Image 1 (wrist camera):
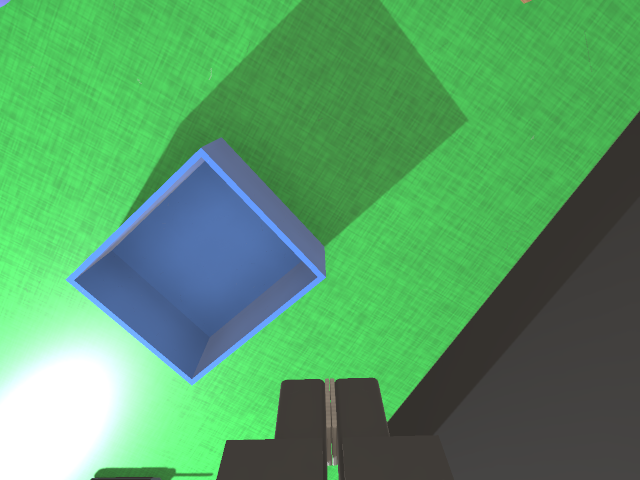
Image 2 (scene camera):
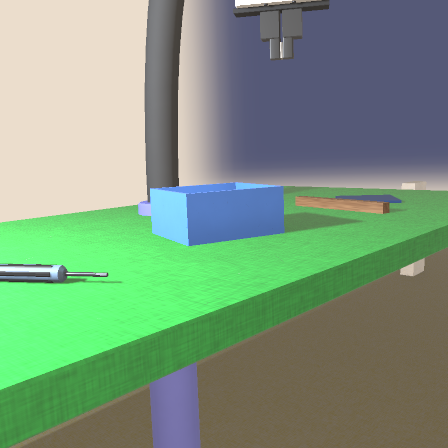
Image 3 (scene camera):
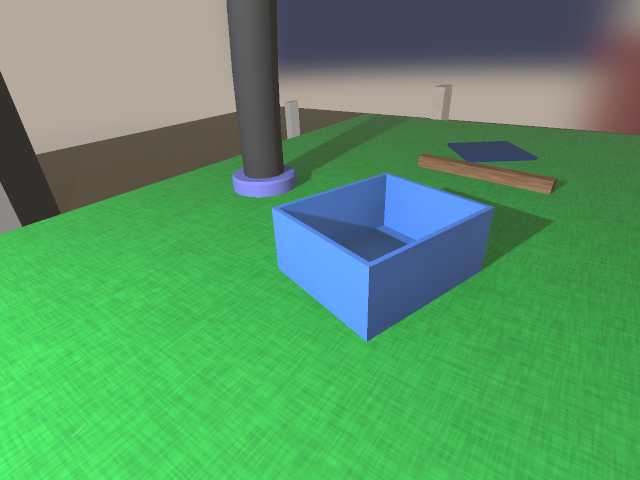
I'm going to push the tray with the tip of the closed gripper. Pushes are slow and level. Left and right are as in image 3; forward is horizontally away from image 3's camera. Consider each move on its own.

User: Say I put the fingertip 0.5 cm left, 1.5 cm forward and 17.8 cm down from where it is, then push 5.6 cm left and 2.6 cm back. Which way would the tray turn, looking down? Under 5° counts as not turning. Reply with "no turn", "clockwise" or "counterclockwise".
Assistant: no turn

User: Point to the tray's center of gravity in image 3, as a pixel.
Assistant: (378, 247)

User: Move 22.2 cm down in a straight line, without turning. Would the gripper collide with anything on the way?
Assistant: Yes

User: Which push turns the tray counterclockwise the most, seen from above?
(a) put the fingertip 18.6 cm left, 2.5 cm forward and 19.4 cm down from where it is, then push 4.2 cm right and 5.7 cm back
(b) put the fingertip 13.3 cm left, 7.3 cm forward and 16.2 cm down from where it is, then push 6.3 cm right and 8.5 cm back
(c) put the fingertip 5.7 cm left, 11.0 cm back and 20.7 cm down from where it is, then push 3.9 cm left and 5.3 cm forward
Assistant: (a)
